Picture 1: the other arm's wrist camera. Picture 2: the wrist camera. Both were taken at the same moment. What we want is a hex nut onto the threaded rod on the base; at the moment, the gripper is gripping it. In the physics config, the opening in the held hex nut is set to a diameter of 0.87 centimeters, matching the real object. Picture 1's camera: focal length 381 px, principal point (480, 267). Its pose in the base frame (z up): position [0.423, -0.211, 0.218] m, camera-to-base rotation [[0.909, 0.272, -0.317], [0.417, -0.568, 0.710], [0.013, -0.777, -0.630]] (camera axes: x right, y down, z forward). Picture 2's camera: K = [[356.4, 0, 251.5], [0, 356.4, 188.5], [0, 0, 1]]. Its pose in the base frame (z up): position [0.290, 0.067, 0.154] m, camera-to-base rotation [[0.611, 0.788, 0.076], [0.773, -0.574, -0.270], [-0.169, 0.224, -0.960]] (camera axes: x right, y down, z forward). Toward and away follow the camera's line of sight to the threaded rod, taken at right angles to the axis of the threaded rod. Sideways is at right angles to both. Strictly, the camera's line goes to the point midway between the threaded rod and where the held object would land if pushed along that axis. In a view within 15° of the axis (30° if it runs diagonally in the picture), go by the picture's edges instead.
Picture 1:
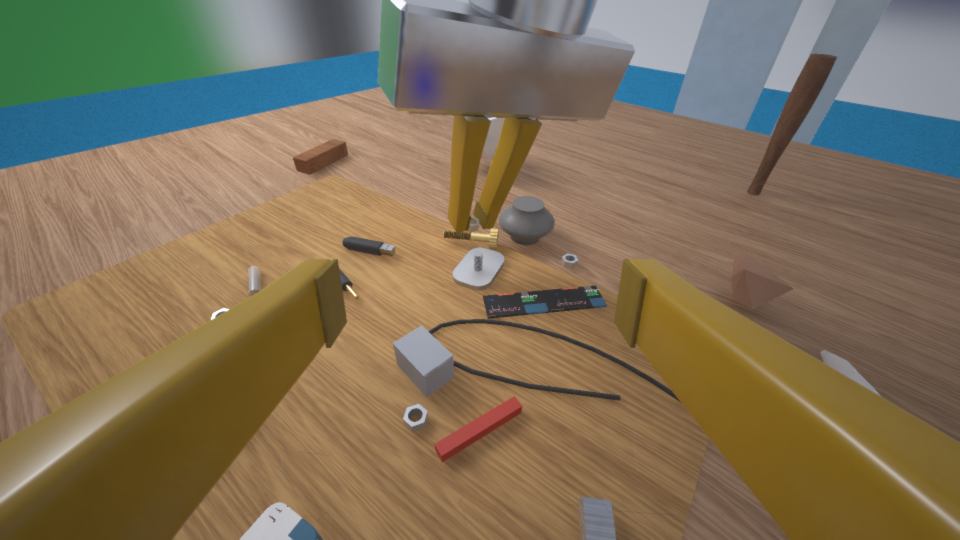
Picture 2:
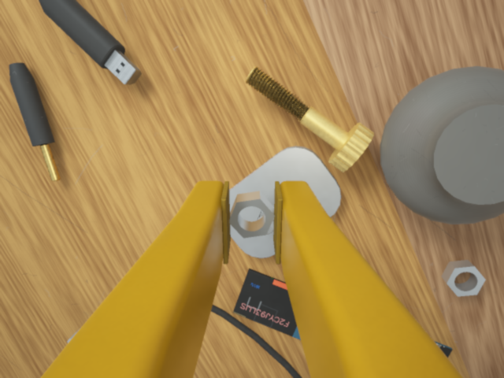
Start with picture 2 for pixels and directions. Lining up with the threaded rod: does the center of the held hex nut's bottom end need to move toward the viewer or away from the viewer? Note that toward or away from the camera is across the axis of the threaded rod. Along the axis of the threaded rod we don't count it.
Away
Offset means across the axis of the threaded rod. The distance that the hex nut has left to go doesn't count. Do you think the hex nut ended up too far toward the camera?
Yes
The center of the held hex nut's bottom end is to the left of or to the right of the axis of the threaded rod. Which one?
Left
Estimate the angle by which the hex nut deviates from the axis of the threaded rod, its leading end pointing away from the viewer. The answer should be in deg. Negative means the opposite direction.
-4
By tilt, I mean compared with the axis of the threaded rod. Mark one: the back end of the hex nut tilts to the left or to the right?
right
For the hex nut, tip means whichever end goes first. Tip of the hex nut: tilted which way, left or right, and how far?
12° to the left
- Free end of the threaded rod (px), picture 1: (478, 253)
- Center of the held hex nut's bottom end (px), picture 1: (469, 227)
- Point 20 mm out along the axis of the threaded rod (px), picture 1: (478, 234)
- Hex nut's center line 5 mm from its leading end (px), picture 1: (471, 222)
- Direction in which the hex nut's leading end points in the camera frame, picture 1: [-0.23, 0.72, 0.66]
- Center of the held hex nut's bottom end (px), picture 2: (251, 209)
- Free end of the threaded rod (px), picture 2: (264, 225)
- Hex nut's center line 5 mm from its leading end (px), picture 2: (251, 216)
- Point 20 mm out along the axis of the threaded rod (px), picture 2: (257, 244)
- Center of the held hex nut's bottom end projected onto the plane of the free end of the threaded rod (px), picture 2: (260, 195)
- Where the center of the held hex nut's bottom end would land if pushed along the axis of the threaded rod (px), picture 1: (470, 246)
